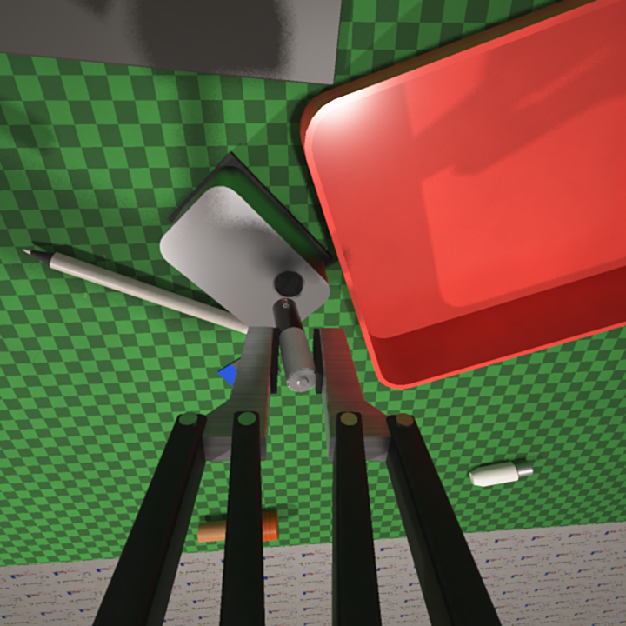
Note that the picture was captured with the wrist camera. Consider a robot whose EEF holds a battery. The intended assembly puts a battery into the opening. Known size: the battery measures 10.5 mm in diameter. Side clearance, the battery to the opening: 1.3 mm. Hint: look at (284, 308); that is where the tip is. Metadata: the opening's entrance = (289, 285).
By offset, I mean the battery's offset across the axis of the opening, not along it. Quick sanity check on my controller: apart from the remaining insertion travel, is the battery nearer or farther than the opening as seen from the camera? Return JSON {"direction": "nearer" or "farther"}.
{"direction": "farther"}

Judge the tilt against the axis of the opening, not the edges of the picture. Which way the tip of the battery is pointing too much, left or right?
It points too much to the left.

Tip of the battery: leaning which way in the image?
Left

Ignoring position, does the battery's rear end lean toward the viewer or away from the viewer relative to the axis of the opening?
Away

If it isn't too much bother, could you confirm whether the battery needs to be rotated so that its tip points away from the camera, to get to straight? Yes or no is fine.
Yes

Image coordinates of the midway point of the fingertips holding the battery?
(296, 337)

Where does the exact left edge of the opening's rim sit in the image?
(274, 285)

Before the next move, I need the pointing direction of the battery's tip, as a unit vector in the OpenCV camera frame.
[-0.19, -0.55, 0.81]

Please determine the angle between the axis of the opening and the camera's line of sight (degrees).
27.9

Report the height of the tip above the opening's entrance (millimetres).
14.1

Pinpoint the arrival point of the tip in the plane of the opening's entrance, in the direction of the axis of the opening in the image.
(284, 292)
